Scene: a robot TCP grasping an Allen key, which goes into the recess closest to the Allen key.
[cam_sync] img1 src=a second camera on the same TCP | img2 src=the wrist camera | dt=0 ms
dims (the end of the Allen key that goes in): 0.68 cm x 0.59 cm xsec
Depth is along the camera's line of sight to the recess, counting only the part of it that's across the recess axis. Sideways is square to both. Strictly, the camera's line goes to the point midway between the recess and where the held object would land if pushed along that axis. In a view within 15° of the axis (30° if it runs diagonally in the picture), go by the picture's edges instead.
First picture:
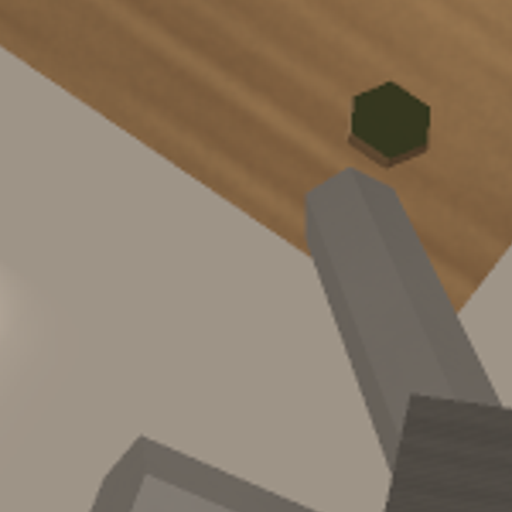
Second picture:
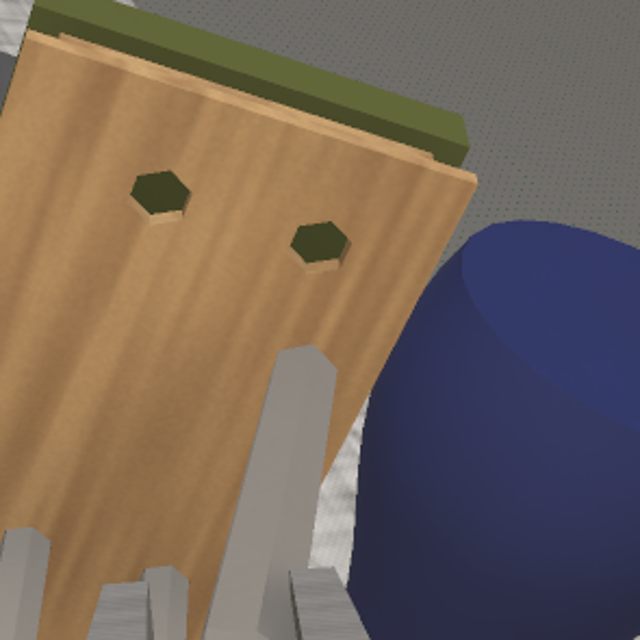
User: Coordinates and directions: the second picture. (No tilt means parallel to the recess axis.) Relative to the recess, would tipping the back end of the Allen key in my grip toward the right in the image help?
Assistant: Yes
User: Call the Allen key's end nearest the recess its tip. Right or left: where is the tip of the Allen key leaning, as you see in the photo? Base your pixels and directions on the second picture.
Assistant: right
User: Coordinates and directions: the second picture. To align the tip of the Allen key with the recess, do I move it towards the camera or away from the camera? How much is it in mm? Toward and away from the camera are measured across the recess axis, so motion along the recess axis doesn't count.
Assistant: 0.5 mm away
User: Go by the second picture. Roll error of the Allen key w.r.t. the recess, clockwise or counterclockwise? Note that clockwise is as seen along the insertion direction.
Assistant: counterclockwise
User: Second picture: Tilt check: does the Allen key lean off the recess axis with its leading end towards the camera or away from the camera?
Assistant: away
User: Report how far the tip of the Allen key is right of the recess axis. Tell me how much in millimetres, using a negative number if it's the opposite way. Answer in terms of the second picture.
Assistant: -2.4
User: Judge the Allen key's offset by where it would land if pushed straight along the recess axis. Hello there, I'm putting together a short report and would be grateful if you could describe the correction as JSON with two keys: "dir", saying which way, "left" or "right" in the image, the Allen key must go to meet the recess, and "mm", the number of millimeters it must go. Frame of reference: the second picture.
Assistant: {"dir": "right", "mm": 2.4}
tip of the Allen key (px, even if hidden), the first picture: [349, 213]
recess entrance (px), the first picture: [388, 125]
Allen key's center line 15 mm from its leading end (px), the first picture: [385, 298]
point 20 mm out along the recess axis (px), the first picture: [345, 224]
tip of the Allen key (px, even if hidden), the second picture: [303, 374]
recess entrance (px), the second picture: [319, 247]
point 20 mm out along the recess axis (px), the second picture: [327, 354]
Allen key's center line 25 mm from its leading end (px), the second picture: [282, 476]
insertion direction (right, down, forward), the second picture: [0.05, -0.56, 0.83]
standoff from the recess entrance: 23.7 mm
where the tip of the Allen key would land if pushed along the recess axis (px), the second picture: [296, 245]
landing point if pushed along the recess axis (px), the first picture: [399, 96]
